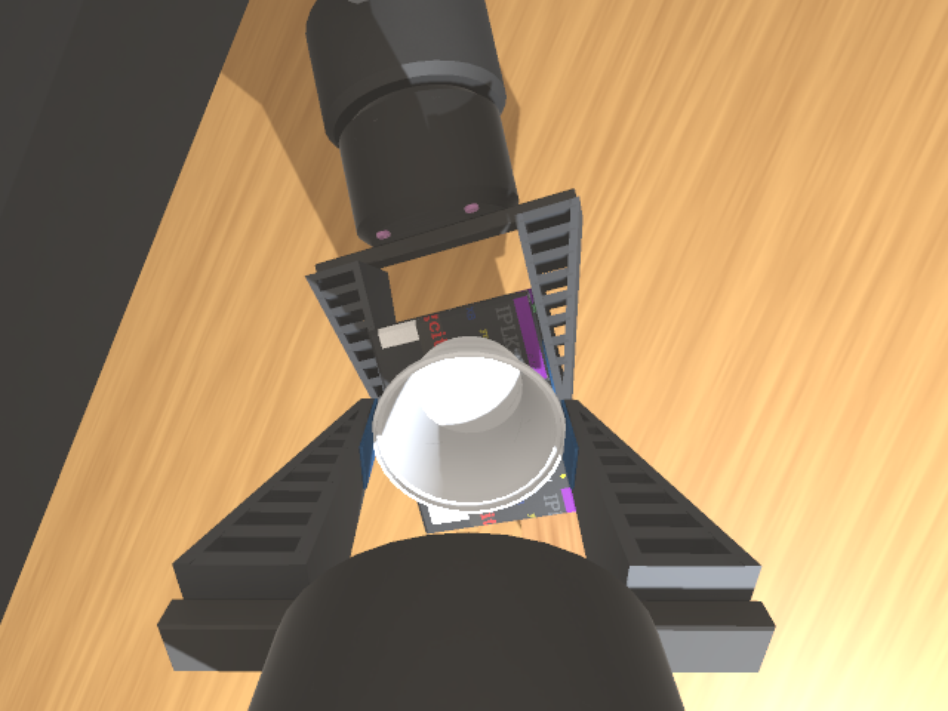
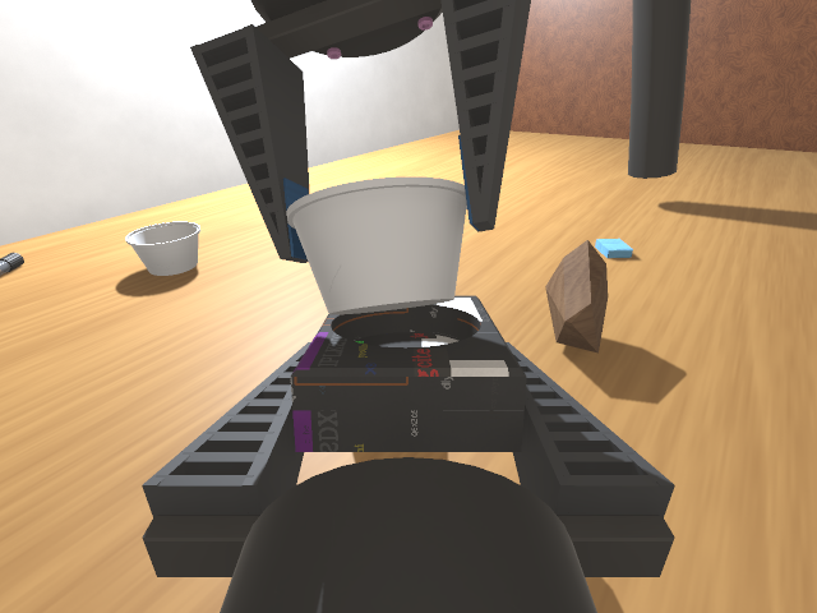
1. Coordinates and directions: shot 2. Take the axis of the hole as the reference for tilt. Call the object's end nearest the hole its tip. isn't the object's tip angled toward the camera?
yes

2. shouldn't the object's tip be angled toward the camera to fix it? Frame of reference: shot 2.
no

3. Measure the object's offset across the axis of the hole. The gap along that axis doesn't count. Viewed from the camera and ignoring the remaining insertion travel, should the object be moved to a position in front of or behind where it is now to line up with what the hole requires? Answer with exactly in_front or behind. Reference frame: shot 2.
behind

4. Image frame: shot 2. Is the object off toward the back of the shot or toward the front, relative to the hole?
Toward the front

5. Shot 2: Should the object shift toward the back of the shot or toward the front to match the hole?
Toward the back

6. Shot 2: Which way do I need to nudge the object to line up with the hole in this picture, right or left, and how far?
Right, 4 mm

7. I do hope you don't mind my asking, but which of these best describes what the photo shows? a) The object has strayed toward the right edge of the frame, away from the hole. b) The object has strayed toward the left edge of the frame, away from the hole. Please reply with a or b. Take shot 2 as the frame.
b

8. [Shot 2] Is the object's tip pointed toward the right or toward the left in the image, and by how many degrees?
Toward the right, 6°
